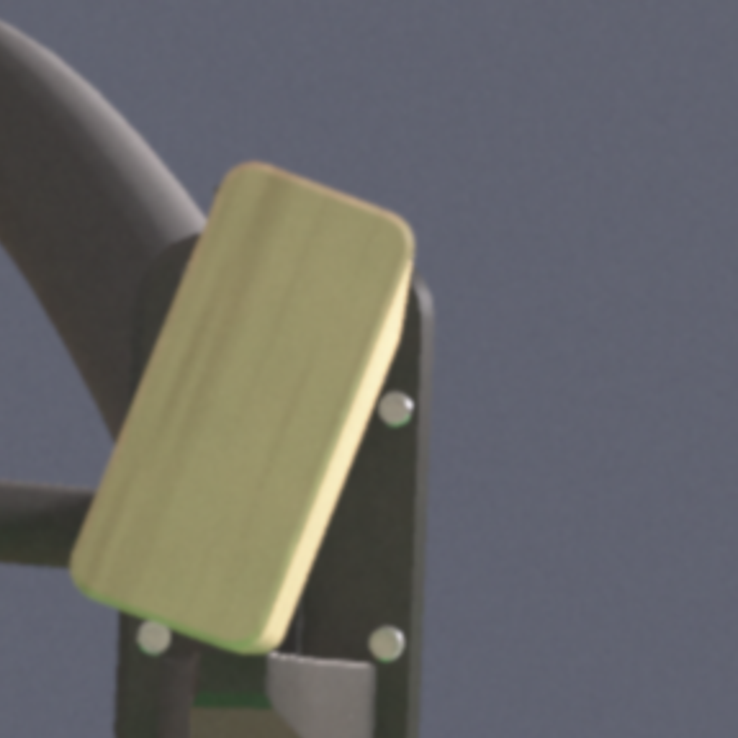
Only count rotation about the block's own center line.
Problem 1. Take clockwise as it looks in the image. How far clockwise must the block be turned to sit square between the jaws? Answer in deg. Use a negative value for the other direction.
-19
